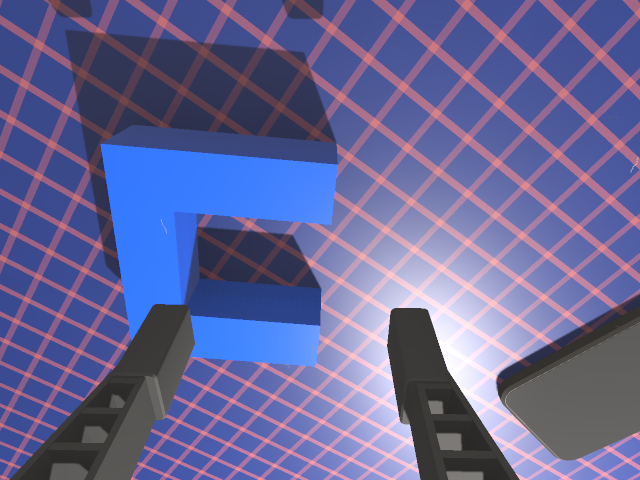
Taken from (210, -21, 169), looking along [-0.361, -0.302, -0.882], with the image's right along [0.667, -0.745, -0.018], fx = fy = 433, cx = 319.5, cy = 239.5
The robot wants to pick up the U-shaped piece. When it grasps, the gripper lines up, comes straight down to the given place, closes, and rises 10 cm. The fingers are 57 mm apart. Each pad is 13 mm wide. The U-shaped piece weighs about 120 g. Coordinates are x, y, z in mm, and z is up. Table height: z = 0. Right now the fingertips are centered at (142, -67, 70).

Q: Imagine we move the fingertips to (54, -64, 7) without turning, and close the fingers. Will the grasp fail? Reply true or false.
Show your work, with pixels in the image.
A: Open fingertips: (121, 342) and (237, 344)
Their height above the table: 7 mm
Way in: clear.
Between the pads: nothing. They close 3 mm to the side of it.
Answer: true

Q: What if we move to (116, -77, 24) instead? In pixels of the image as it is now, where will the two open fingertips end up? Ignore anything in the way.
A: (208, 302) and (346, 304)
